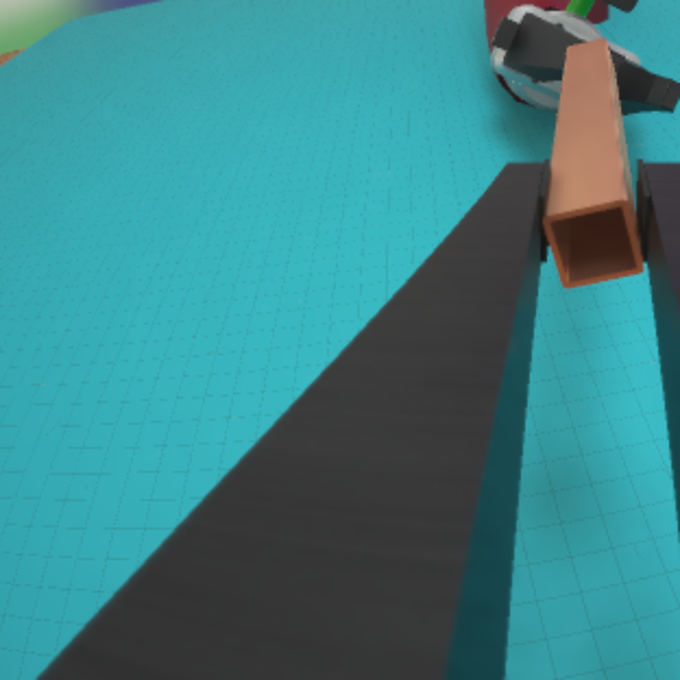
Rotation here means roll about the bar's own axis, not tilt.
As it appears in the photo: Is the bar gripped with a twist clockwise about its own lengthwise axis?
no
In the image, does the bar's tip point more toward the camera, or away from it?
away
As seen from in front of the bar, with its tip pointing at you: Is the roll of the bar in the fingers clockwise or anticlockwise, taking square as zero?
clockwise
